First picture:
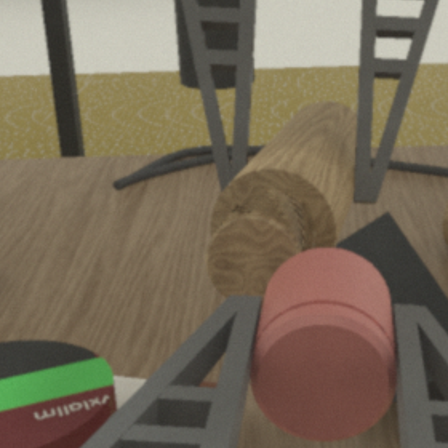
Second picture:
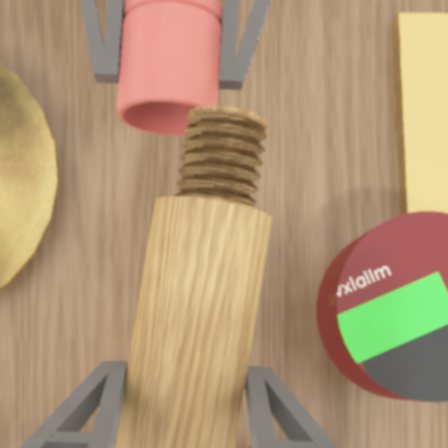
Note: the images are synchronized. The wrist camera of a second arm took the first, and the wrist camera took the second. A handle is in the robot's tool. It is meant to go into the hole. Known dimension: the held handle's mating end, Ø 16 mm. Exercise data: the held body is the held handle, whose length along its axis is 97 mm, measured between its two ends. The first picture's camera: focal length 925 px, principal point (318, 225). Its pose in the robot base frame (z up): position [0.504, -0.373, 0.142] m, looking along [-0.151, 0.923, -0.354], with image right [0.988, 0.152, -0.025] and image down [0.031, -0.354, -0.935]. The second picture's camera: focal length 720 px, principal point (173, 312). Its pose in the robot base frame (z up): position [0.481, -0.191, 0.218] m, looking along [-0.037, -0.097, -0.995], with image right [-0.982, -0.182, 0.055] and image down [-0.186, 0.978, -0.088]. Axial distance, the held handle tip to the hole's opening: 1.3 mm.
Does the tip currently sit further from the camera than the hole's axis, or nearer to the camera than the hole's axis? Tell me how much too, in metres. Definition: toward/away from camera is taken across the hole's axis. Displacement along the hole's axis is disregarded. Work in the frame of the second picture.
nearer, 0.0059 m
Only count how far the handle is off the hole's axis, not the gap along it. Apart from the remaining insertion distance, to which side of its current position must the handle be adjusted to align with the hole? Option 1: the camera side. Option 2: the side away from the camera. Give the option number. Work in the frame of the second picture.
2
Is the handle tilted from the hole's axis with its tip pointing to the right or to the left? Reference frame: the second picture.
right
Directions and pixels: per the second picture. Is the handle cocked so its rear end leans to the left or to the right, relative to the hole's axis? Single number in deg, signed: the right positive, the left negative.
-6
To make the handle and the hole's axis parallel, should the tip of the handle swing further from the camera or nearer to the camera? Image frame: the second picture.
further
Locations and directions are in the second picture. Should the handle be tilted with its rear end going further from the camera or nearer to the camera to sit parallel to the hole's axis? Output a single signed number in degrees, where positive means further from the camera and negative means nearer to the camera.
-5
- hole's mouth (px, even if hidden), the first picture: (327, 304)
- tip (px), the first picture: (252, 263)
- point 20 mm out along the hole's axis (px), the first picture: (330, 255)
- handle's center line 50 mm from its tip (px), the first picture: (299, 188)
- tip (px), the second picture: (228, 117)
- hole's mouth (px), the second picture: (166, 118)
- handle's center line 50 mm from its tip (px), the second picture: (186, 376)
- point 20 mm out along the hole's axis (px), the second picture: (159, 217)
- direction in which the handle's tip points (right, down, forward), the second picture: [0.16, -0.99, 0.01]
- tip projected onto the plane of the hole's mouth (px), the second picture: (228, 111)
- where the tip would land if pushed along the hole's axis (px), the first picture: (251, 266)
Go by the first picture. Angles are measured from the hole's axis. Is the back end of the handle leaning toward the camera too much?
No
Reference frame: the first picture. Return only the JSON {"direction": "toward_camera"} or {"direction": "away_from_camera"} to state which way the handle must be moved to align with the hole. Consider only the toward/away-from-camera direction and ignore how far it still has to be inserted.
{"direction": "away_from_camera"}
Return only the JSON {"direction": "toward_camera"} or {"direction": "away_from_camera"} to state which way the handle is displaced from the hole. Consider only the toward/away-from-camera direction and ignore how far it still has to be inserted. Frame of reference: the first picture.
{"direction": "toward_camera"}
